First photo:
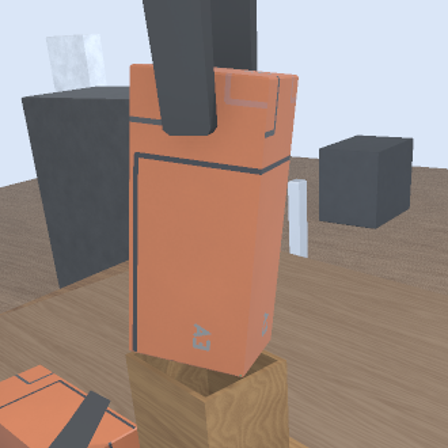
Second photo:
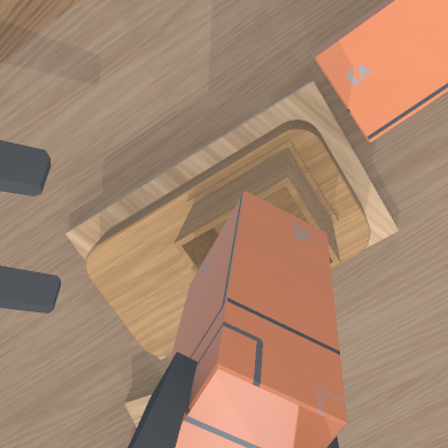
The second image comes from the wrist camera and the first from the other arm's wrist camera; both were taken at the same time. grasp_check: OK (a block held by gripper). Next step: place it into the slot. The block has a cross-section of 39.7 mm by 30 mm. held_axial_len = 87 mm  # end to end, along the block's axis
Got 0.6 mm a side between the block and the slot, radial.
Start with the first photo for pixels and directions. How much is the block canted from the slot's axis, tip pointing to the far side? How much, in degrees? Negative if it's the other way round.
-1
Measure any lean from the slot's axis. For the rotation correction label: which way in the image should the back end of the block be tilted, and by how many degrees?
Left, 8°
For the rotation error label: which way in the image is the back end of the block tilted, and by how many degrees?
Right, 8°
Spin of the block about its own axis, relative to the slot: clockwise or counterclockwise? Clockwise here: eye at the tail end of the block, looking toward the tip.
counterclockwise
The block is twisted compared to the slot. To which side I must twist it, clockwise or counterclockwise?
Clockwise
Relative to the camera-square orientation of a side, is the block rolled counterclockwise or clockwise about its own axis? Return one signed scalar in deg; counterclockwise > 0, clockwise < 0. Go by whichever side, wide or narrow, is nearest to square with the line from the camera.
-21
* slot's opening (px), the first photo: (203, 357)
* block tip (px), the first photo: (202, 346)
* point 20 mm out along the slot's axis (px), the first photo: (198, 304)
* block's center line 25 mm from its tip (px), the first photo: (206, 277)
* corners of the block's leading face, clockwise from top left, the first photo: (131, 351), (168, 319), (268, 341), (242, 377)
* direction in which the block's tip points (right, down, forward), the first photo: [-0.07, 0.91, 0.41]
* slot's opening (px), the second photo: (257, 254)
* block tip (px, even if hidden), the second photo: (256, 258)
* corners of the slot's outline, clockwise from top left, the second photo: (181, 245), (285, 185), (333, 262), (231, 317)
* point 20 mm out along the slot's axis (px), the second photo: (254, 277)
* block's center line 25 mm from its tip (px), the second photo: (252, 299)
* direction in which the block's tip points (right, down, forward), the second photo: [0.04, -0.47, 0.88]
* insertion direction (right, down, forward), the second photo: [0.04, -0.35, 0.94]
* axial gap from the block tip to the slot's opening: 4 mm
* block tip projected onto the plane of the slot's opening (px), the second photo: (257, 253)
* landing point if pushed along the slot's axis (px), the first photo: (203, 357)
